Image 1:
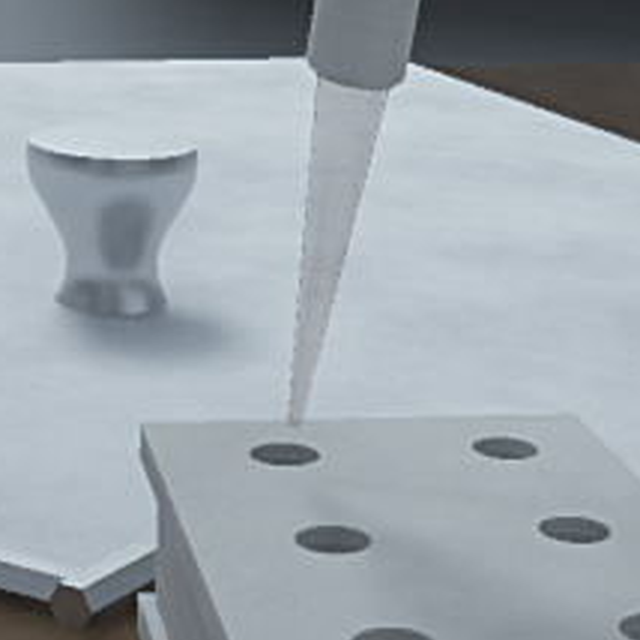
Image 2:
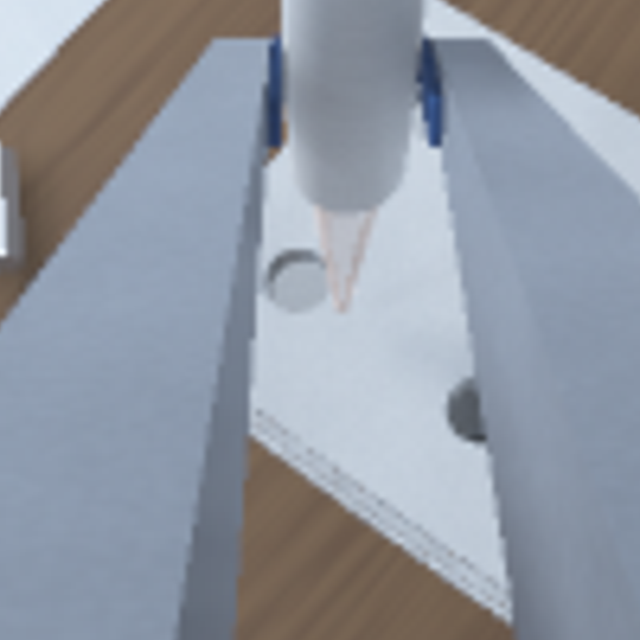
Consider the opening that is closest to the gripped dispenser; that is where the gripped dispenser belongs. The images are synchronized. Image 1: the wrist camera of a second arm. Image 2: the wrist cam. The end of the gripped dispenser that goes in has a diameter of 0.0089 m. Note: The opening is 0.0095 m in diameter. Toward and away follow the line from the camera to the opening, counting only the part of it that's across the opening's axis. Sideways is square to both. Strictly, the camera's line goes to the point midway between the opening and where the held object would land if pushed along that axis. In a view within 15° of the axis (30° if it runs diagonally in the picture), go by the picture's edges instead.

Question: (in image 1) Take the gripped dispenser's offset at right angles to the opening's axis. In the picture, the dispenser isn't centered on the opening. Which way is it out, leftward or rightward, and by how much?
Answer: Rightward, 1 mm

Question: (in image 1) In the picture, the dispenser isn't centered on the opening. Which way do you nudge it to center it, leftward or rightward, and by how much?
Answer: Leftward, 1 mm

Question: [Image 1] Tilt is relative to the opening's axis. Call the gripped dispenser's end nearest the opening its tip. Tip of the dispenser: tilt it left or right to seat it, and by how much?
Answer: Right by 6.9°

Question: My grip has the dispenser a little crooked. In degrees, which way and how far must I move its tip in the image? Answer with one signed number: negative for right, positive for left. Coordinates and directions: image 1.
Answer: -6.9°

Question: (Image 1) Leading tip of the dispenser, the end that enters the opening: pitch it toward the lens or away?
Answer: Toward the lens

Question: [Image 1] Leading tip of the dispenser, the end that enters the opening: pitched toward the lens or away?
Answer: Away

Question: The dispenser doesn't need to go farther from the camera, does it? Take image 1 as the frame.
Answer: Yes, it does.

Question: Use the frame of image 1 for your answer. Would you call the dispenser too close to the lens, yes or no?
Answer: Yes
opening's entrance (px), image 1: (284, 454)
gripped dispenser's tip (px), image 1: (293, 424)
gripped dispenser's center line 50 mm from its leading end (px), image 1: (359, 48)
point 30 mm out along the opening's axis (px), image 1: (292, 236)
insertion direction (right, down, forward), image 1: [-0.09, 0.94, 0.34]
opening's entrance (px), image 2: (297, 280)
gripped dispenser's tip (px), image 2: (341, 308)
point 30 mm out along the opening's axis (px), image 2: (255, 196)
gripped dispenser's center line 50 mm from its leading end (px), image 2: (347, 149)
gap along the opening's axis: 8 mm
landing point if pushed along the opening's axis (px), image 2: (349, 325)
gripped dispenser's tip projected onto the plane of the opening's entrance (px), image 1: (291, 479)

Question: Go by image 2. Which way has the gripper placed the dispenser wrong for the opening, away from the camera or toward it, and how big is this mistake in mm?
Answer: Toward the camera, 9 mm.

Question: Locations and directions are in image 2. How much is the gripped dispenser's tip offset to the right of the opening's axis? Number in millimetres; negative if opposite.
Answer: +4

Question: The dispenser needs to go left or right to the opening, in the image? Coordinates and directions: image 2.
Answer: Left
